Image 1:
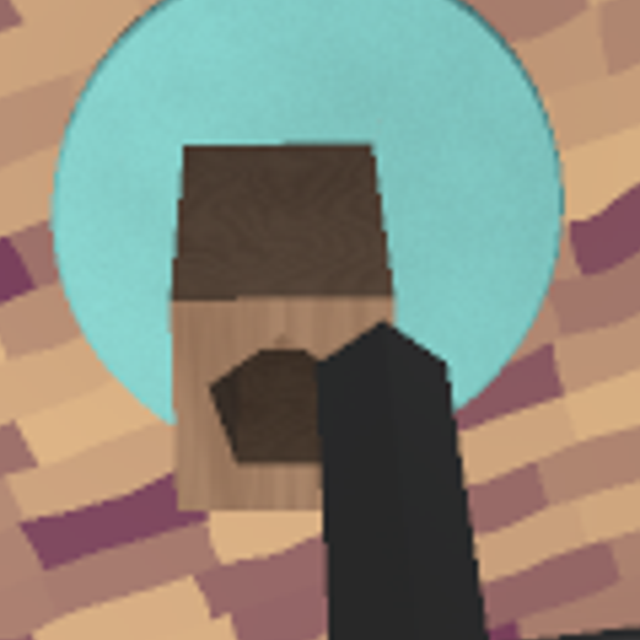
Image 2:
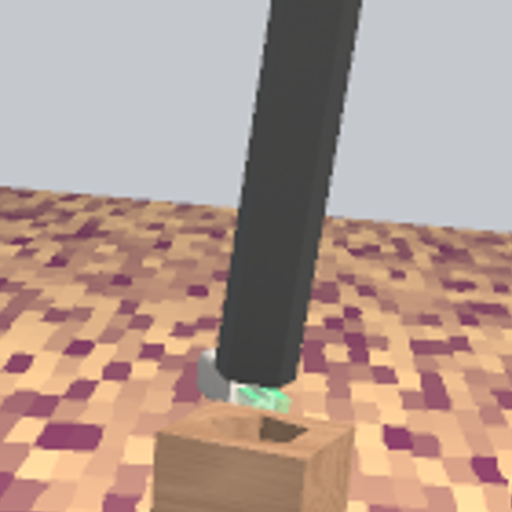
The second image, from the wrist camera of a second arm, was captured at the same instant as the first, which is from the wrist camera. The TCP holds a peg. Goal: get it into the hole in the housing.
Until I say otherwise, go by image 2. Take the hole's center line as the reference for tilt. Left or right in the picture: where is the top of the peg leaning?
Right
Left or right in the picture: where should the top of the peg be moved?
Left
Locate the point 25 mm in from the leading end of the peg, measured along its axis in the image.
(278, 230)
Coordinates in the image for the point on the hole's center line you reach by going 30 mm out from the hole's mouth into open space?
(274, 244)
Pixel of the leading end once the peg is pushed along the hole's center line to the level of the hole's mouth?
(251, 409)
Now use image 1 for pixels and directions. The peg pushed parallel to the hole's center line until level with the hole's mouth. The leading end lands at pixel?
(377, 361)
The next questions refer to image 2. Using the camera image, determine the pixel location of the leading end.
(254, 376)
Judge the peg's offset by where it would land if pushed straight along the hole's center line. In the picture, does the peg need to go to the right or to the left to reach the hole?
It needs to go to the right.
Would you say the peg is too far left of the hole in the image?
Yes
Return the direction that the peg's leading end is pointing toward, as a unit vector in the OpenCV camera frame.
[-0.17, 0.93, 0.34]
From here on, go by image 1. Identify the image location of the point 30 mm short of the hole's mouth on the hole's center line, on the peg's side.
(285, 536)
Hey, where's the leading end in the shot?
(380, 382)
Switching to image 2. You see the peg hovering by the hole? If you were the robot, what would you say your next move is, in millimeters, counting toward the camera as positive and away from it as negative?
+11.8 mm
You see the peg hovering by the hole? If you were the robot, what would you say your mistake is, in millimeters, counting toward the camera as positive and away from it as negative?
-11.8 mm
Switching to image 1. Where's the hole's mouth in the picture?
(282, 408)
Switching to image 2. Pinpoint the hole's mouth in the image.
(258, 428)
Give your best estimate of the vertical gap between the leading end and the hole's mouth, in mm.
5.7 mm
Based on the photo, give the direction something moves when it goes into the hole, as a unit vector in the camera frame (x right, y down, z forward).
[-0.09, 0.94, 0.32]
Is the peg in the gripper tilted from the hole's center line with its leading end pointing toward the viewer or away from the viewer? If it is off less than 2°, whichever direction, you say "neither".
neither
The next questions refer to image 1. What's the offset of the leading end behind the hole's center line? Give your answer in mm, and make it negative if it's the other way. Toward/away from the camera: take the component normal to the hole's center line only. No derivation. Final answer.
-4.6
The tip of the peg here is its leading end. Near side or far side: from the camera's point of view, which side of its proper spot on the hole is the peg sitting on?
Near side
